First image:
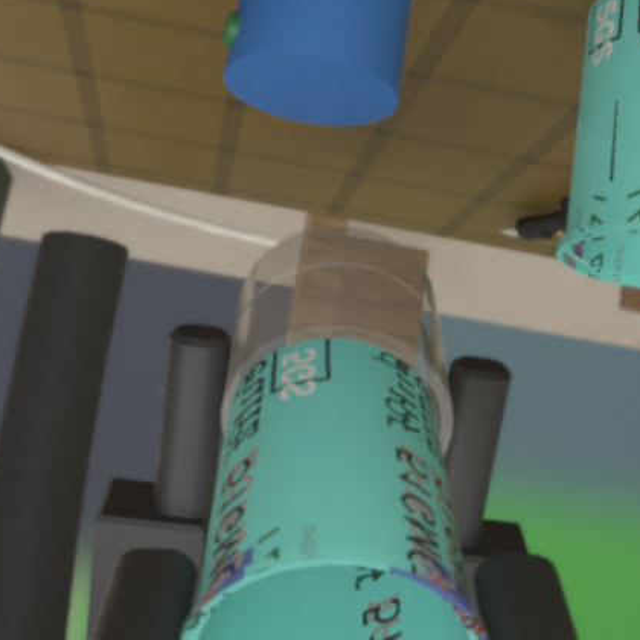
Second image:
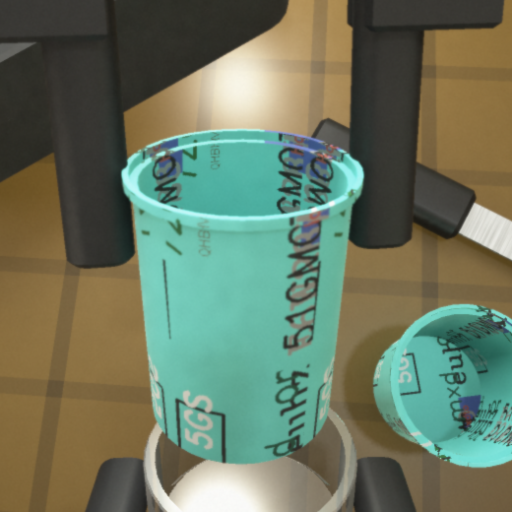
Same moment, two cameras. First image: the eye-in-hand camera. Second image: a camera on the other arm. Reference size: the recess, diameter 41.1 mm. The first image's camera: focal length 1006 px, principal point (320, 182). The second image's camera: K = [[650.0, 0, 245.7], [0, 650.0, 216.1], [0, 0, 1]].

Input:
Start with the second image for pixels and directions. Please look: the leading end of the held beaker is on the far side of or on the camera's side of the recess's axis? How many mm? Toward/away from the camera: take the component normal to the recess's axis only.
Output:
far side, 7.0 mm
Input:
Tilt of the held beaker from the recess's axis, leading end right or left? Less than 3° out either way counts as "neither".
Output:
neither
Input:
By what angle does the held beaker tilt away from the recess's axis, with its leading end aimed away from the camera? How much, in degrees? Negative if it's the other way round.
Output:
-0.5
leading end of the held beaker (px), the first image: (331, 424)
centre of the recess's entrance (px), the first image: (336, 424)
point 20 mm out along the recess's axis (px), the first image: (336, 496)
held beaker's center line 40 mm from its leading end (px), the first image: (333, 595)
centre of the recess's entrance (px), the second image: (250, 449)
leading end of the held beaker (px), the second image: (241, 395)
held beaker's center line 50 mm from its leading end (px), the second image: (242, 187)
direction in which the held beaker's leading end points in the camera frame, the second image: [-0.01, 0.90, 0.44]
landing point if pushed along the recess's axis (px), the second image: (241, 426)
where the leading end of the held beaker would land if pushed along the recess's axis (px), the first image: (331, 395)
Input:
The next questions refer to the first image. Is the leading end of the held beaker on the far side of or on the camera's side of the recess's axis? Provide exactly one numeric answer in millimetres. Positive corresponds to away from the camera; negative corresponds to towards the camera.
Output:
-7.1
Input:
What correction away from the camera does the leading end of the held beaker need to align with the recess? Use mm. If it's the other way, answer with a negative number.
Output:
7.1
